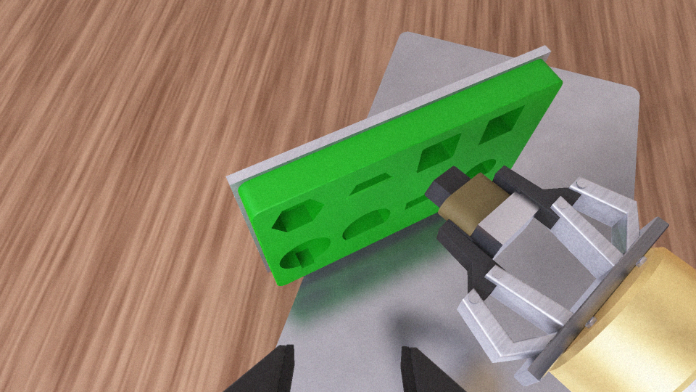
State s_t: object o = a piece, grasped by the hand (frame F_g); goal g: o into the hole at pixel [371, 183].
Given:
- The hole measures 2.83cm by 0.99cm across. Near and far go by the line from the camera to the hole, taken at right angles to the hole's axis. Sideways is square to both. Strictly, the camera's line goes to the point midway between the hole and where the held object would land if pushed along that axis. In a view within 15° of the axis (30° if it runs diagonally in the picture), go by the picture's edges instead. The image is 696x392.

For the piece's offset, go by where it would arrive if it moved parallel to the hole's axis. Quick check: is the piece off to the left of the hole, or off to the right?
It's off to the right.
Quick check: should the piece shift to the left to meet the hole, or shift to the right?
It should shift to the left.
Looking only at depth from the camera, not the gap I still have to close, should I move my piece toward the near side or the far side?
Toward the far side.
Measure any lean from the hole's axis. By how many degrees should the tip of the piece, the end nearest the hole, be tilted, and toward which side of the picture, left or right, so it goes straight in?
16° to the right
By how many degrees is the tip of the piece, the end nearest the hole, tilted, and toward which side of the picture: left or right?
16° to the left
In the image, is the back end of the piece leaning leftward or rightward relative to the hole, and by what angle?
Rightward, 16°
